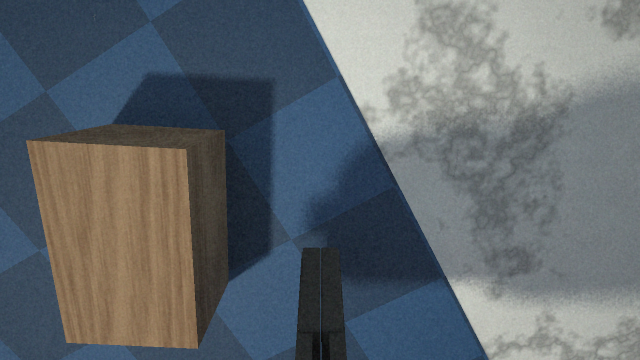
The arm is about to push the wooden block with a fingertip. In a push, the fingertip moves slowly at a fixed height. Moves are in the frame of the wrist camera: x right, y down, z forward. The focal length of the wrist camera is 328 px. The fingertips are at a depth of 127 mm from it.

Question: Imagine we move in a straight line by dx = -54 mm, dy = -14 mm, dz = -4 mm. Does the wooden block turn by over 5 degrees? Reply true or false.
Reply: false

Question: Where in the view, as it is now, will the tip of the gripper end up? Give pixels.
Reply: (177, 232)

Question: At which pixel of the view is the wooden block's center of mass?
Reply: (151, 228)
